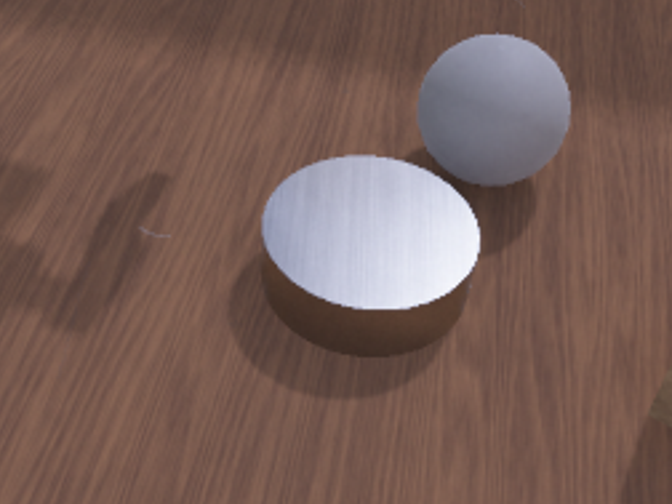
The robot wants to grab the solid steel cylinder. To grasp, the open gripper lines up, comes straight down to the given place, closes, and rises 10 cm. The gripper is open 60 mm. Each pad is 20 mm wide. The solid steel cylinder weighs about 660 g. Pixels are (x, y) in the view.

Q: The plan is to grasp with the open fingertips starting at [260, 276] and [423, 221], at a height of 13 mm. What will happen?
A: A finger hits the solid steel cylinder on the way in.
